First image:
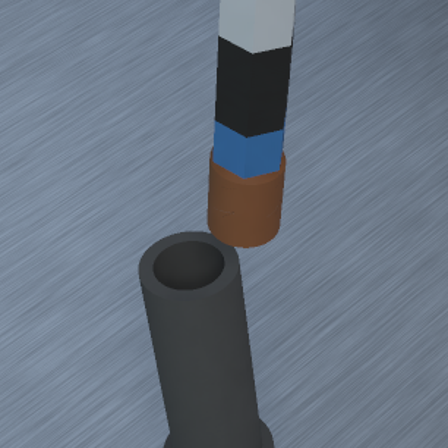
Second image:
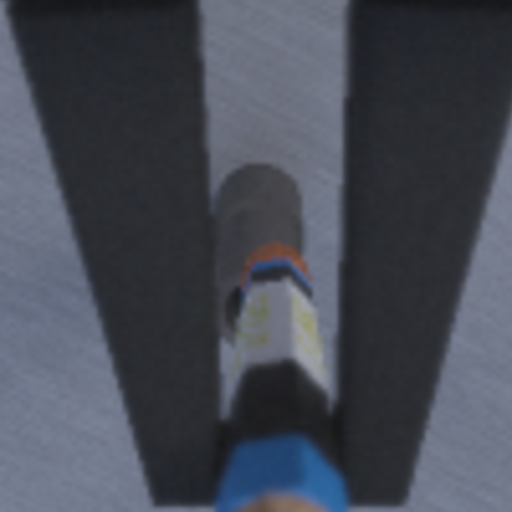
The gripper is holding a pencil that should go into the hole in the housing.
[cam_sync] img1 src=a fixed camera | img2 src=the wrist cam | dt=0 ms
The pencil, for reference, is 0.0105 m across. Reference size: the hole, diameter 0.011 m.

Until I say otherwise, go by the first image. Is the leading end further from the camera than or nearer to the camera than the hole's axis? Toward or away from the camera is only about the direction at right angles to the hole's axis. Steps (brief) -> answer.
The first image: leading end at (243, 226), hole at (188, 265)
The second image: leading end at (275, 274), hole at (255, 311)
Let g be the gap along the axis, d the offset away from the first image's camera, and s the offset to the right in the first image
s ≈ 8.8 mm
In the first image it looks 4.3 mm out along the axis: 0.73 g + 0.68 d - 0.02 s = 4.3
In the second image it looks 3.1 mm across the axis (right is positive): -0.9 d - 0.43 s = 3.1
Solving: g = 13.3 mm, d = -7.6 mm
Answer: Nearer
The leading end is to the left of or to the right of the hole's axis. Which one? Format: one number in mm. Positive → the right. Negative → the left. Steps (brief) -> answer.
Leading end at (243, 226), hole at (188, 265)
Gap along the axis ≈ 13.1 mm
Pushed straight in, it lands at (251, 292)
Its miss has a component of 57.9 px to the right
Scale that way ≈ 6.62 px/mm
Offset = 57.9 / 6.62 = 8.7 mm
Answer: 8.7
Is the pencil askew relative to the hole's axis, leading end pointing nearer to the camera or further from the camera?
Further
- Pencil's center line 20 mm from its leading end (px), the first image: (250, 119)
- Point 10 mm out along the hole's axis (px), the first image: (180, 216)
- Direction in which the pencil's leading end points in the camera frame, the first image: [-0.13, 0.64, 0.76]
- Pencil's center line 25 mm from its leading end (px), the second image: (276, 301)
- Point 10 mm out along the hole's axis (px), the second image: (254, 330)
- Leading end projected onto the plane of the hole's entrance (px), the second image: (275, 251)
